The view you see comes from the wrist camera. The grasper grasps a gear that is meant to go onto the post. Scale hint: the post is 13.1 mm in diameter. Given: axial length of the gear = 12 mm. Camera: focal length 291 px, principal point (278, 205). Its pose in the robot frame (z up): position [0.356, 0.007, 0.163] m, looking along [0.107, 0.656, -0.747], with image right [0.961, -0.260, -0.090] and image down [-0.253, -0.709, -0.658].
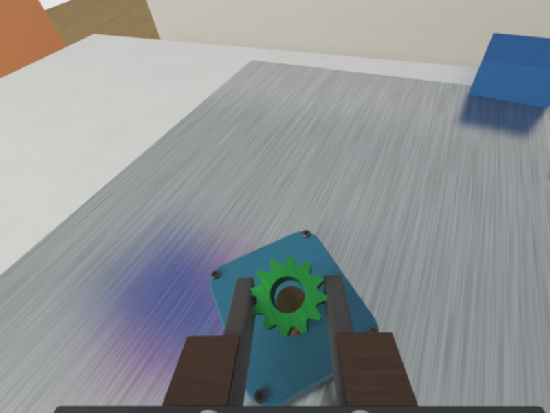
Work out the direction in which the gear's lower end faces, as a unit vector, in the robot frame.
[0.14, 0.29, -0.95]
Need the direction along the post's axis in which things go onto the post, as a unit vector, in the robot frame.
[0.00, 0.00, -1.00]
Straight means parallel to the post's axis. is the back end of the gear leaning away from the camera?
no
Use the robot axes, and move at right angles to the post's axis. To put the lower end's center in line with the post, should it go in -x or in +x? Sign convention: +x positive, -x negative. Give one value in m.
0.000
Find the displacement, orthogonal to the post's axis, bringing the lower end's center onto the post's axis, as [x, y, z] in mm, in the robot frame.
[0.2, 0.8, 0.0]
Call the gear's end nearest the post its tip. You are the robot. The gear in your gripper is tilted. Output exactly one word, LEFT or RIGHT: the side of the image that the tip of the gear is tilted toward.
RIGHT
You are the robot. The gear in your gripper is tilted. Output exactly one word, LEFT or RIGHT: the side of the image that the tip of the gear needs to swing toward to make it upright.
LEFT
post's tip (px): (291, 300)
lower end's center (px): (290, 297)
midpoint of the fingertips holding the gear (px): (289, 288)
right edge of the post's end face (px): (306, 298)
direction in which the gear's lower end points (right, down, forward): [0.15, 0.38, 0.91]
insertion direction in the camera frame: [0.09, 0.66, 0.75]
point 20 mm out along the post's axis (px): (288, 278)
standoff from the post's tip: 0.005 m
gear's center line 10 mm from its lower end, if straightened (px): (289, 286)
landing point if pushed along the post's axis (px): (291, 302)
